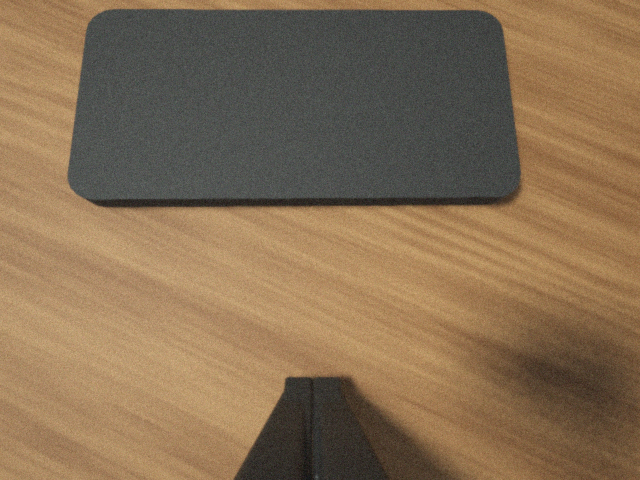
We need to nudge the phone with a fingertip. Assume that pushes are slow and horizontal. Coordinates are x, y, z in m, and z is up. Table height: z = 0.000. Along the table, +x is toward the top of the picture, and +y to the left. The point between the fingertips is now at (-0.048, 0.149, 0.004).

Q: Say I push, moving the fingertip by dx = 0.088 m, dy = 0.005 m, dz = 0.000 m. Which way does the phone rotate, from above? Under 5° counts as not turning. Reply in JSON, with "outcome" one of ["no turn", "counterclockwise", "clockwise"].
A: {"outcome": "no turn"}

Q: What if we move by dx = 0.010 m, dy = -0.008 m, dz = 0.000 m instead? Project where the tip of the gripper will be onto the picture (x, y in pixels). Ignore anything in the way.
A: (341, 354)
